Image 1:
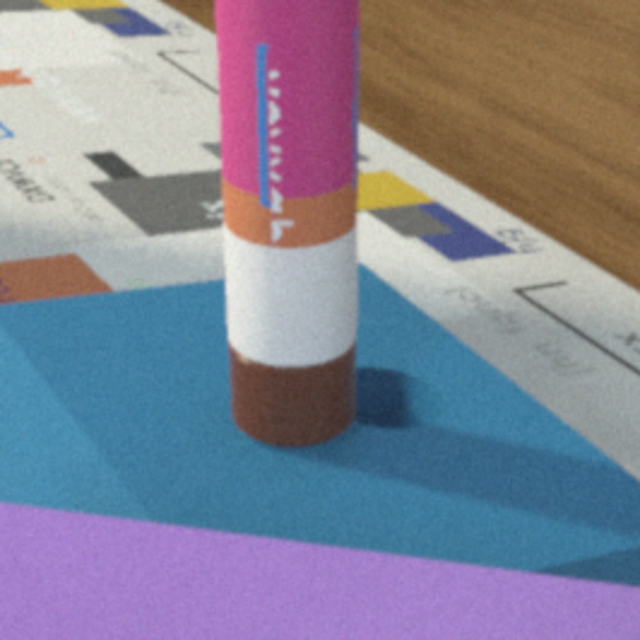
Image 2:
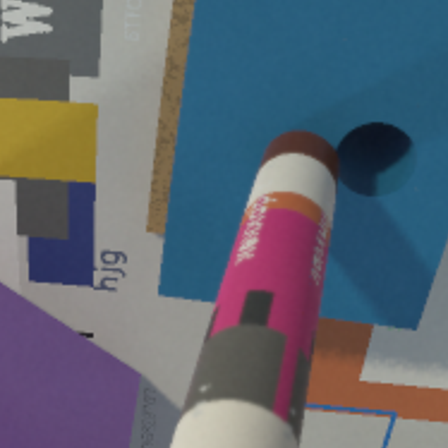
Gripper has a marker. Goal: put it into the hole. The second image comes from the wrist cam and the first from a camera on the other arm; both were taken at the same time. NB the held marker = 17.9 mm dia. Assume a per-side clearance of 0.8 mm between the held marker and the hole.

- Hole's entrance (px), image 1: (382, 397)
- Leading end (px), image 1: (293, 416)
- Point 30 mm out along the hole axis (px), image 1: (409, 210)
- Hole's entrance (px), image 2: (375, 160)
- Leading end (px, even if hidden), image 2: (301, 163)
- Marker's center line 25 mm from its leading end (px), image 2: (289, 214)
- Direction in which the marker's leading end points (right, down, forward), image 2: [0.15, -0.64, 0.75]
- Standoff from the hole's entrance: 1.3 mm
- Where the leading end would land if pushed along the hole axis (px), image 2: (301, 161)
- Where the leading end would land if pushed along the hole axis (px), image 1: (292, 424)

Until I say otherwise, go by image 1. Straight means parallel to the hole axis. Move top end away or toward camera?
away

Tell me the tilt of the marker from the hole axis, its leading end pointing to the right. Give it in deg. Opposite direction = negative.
6

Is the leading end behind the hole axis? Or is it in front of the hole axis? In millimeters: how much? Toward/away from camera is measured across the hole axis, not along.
In front, 12.2 mm

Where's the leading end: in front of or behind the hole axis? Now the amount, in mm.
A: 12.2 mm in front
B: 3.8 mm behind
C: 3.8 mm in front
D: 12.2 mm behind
A
